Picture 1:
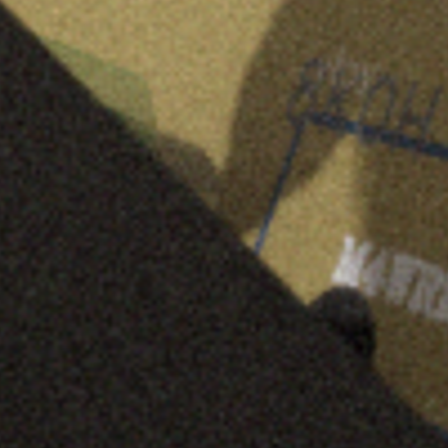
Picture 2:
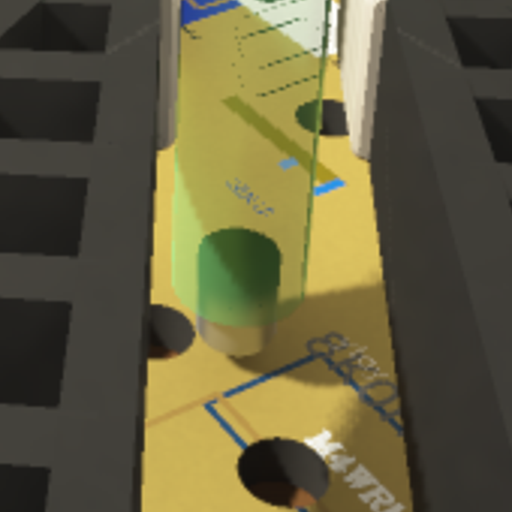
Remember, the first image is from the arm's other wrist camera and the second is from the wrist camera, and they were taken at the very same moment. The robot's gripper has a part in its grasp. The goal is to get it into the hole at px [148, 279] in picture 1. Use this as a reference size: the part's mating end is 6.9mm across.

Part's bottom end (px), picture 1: [185, 207]
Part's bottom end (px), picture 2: [234, 331]
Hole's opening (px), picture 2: [154, 331]
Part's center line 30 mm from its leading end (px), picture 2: [252, 35]
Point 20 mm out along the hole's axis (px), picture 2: [158, 148]
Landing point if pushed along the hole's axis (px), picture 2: [233, 355]
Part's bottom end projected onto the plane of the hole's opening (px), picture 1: [227, 224]
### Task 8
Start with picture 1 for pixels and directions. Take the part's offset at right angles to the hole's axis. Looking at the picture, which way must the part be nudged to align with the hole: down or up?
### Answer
Down
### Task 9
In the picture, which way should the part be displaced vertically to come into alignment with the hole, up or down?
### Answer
Down
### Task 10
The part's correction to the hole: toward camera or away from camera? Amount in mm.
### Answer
Away from camera, 5.9 mm.
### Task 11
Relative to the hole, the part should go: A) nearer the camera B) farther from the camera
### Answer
B
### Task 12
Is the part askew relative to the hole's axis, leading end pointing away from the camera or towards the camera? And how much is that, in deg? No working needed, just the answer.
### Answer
0 deg
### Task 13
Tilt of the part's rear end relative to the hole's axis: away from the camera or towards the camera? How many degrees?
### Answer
0 deg
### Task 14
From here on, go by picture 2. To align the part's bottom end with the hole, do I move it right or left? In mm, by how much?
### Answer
Left, 7.0 mm
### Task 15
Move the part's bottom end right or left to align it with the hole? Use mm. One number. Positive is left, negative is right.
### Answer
7.0
